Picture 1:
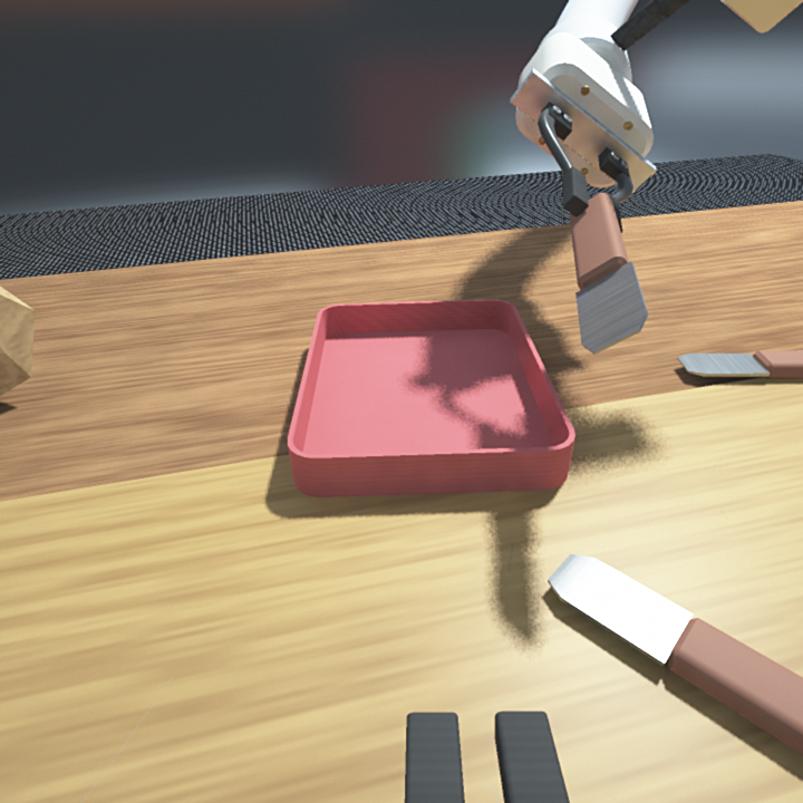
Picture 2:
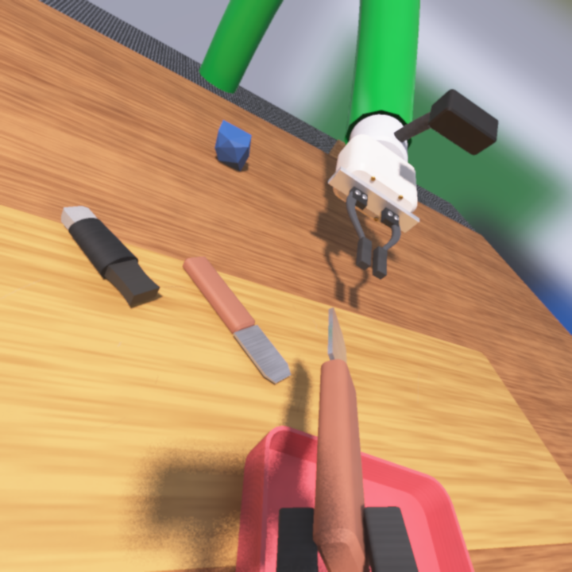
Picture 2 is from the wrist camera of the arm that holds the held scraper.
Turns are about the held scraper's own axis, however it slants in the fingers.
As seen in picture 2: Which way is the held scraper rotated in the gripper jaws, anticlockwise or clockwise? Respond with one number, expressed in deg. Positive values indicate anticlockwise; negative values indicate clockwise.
16
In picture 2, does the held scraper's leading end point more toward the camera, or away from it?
Away
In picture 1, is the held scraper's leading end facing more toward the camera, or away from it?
Toward
